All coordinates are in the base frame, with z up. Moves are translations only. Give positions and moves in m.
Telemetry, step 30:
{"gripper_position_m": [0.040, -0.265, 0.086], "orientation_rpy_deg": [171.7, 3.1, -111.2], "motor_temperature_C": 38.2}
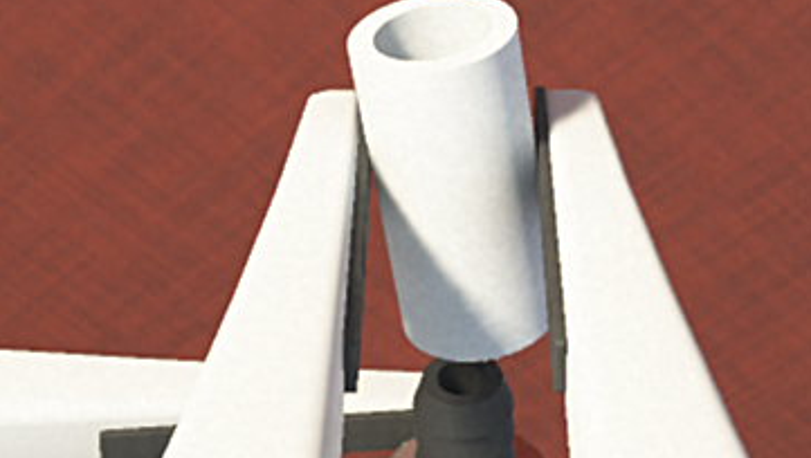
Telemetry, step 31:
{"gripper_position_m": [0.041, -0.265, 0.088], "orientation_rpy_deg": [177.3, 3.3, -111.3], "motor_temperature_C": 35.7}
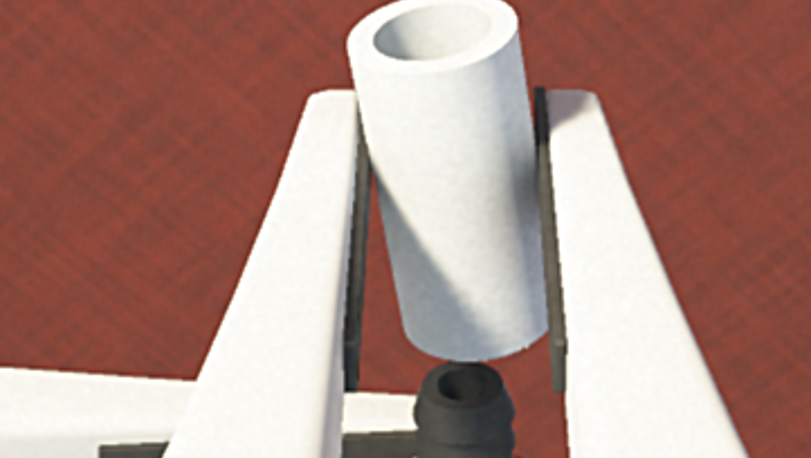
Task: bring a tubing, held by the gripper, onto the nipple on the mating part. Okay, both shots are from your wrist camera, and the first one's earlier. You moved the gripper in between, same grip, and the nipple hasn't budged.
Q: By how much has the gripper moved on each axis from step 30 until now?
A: [0.001, 0.000, 0.002]

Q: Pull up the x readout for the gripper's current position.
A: 0.041
